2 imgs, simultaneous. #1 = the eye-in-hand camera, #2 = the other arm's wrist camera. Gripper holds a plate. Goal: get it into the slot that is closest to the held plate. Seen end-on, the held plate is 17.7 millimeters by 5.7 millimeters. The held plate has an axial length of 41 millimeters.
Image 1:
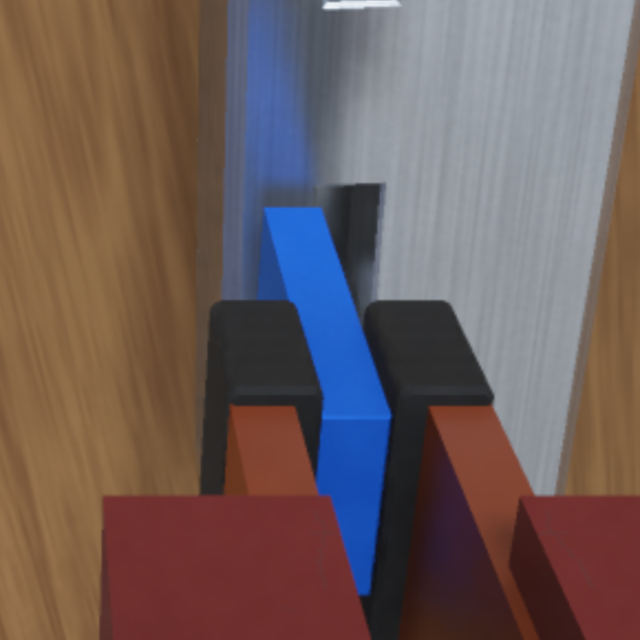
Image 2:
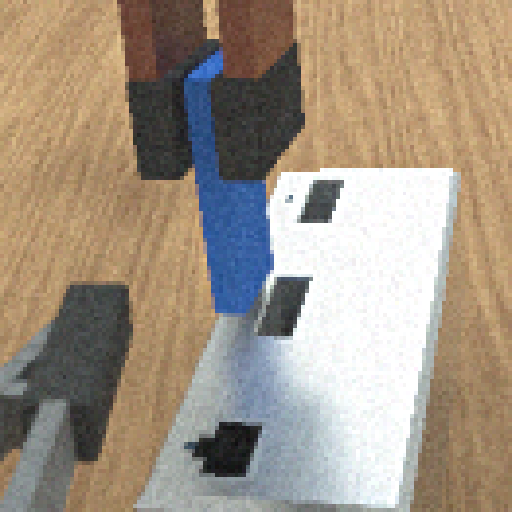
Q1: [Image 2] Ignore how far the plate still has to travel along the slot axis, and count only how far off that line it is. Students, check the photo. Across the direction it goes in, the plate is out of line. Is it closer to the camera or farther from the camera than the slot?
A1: Farther
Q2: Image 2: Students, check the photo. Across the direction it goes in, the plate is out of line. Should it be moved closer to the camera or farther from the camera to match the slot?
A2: Closer
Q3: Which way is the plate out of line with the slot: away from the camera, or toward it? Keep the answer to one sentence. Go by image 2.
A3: It is out of line away from the camera.
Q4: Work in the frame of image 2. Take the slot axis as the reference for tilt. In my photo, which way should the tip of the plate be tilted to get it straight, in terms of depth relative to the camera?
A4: Away from the camera
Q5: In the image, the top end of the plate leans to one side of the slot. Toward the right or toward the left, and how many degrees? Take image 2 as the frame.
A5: Toward the right, 1.6°
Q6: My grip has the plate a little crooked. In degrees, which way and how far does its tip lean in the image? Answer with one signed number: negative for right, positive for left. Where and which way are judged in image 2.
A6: 1.6°
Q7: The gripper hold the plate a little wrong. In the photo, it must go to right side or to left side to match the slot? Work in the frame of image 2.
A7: Right side
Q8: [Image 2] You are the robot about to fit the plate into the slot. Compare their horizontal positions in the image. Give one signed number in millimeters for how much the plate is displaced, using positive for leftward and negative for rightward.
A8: +6 mm
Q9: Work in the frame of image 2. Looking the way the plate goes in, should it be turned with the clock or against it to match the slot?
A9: Against it
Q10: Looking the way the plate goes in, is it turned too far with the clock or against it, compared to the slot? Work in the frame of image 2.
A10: With it
